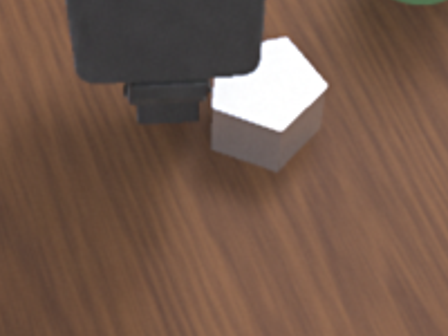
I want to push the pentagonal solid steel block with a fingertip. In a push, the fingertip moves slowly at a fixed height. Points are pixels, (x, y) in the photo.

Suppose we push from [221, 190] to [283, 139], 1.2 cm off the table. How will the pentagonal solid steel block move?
It slides, and turns counterclockwise by about 25° (seen from above).
